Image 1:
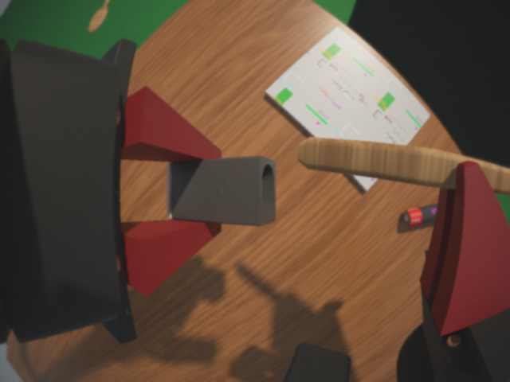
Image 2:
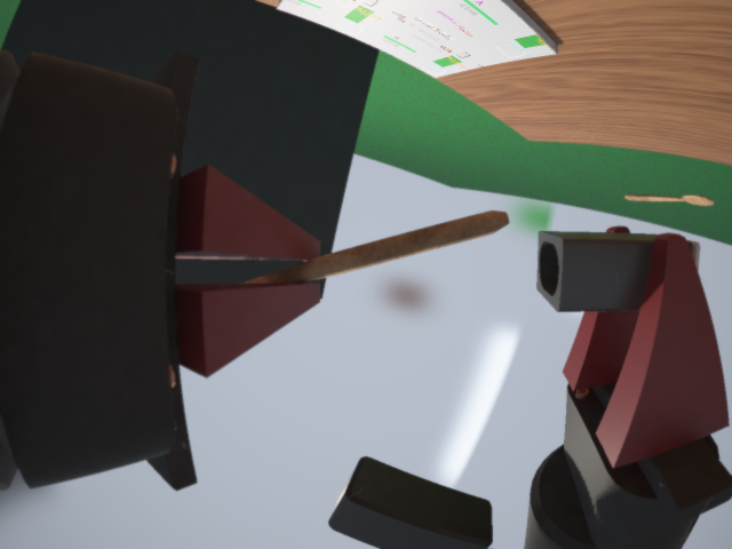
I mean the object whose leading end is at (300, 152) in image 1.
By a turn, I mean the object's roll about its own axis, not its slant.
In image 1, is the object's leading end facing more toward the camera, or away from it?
away
